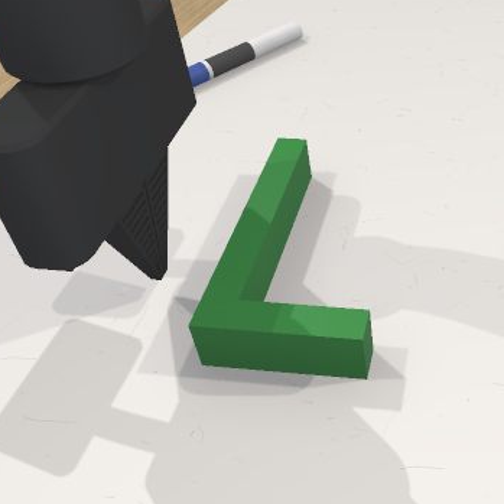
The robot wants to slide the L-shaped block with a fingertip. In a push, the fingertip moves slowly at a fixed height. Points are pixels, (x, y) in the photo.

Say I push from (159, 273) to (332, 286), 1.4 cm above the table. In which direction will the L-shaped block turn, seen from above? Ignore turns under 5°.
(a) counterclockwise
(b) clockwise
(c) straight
a
